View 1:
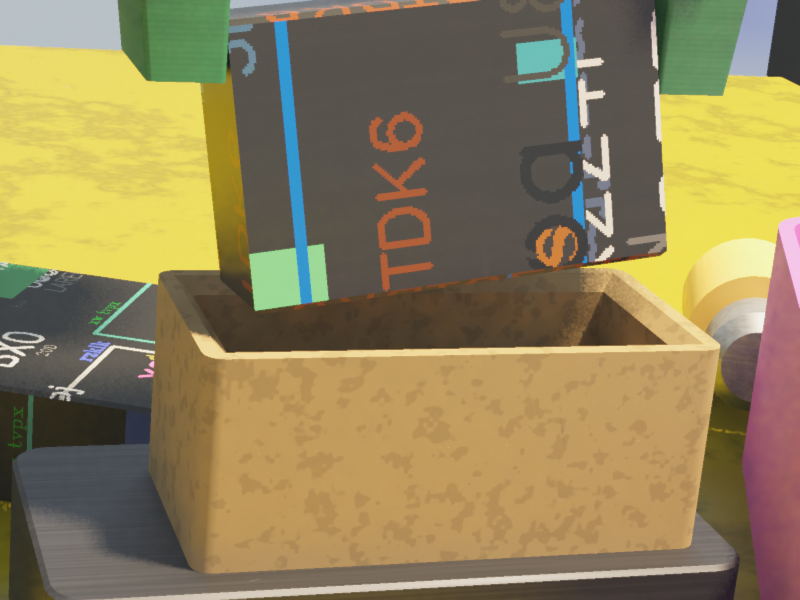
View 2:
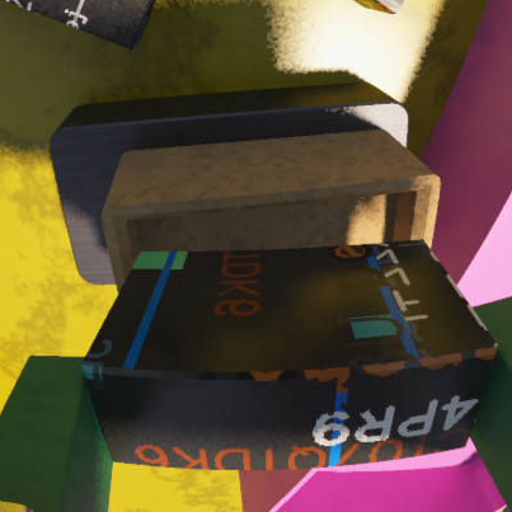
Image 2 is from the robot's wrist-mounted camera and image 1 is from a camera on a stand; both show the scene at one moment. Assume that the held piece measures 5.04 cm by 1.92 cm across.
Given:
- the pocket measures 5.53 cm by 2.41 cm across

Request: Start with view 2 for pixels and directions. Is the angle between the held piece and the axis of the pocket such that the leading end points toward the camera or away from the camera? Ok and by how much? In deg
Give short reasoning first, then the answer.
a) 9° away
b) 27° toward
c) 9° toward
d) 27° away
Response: If it were straight, the held piece would be seen about 41° from end-on
It's seen about 32° from end-on
Its back end leans 41 - 32 = 9° toward the camera, so its leading end points away from the camera
Answer: a
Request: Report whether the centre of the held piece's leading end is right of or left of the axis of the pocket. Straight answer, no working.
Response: Left
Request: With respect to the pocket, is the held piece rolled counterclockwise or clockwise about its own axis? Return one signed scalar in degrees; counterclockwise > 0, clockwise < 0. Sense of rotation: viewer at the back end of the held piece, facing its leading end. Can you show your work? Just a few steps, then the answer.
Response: Across its leading end, its midline runs from [151, 295] to [413, 283]
Matched to the pocket, that would run from [151, 295] to [413, 283]
So it's rolled about 0°
Answer: 0
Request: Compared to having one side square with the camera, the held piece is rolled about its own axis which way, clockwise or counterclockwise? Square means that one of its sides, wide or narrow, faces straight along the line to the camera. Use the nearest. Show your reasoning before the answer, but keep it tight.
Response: Across its leading end, its midline runs from [151, 295] to [413, 283]
Square to the camera, that would run from [152, 300] to [414, 278]
So it's rolled about 3° clockwise
Answer: Clockwise
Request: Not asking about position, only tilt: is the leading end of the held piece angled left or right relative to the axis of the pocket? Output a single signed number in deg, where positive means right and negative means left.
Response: 6
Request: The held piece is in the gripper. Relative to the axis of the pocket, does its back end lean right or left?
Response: Left
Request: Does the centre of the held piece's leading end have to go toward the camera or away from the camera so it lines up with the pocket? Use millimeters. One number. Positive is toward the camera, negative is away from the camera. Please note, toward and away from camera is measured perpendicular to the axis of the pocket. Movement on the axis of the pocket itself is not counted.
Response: 2.0
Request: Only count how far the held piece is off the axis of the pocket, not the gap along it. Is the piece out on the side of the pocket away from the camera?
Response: Yes
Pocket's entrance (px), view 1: [435, 309]
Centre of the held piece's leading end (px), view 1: [441, 270]
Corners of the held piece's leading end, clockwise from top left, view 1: [227, 285], [601, 232], [660, 256], [259, 314]
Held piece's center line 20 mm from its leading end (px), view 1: [429, 105]
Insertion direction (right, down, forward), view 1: [-0.09, 0.95, 0.30]
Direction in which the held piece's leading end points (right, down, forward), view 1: [0.08, 0.97, 0.22]
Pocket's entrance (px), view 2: [280, 266]
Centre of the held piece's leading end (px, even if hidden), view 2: [283, 293]
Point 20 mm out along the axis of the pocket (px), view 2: [302, 339]
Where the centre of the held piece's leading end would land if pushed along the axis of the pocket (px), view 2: [278, 275]
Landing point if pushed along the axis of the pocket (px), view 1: [437, 314]
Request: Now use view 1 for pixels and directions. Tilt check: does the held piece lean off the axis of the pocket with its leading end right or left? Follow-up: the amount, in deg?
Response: 10° right
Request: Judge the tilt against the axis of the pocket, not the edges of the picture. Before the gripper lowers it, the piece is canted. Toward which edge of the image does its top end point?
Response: Left
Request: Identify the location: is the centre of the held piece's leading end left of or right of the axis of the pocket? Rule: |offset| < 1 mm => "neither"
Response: neither
